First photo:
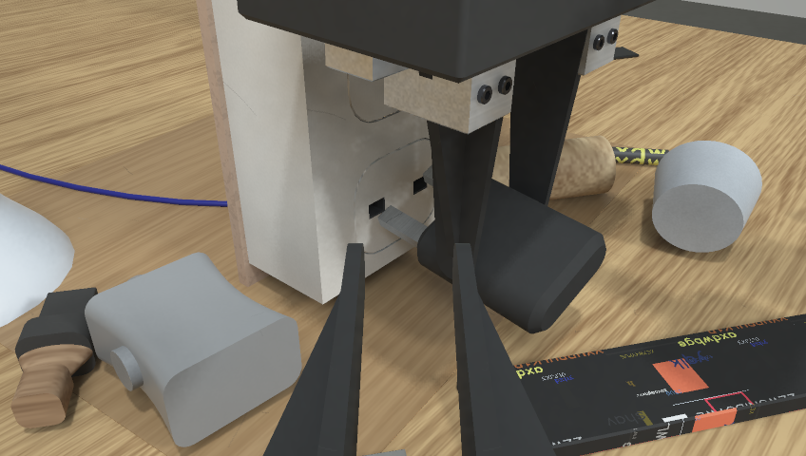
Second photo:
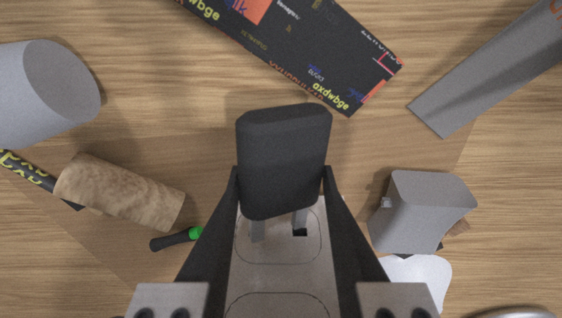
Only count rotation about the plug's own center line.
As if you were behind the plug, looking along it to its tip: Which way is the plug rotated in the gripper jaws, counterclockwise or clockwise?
Counterclockwise
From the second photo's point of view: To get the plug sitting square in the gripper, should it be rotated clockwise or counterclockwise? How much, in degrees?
Clockwise, 23.4°
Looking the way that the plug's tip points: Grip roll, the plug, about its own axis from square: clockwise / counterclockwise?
Counterclockwise
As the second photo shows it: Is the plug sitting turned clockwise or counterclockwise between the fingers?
Counterclockwise
